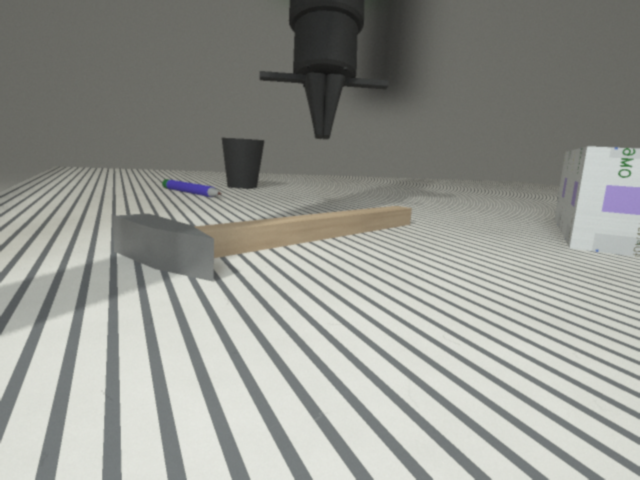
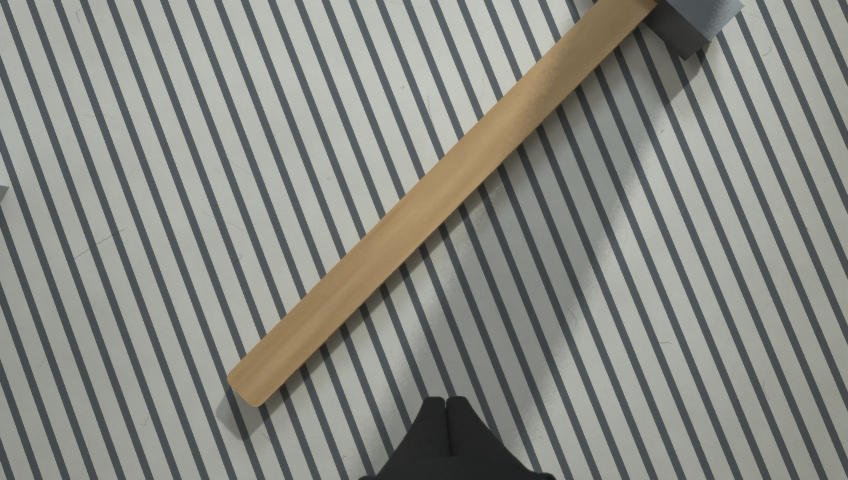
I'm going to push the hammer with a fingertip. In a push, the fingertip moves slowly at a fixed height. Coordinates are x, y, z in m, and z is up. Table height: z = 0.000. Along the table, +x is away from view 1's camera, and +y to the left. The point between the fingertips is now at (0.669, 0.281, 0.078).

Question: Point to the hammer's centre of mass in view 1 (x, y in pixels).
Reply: (194, 238)
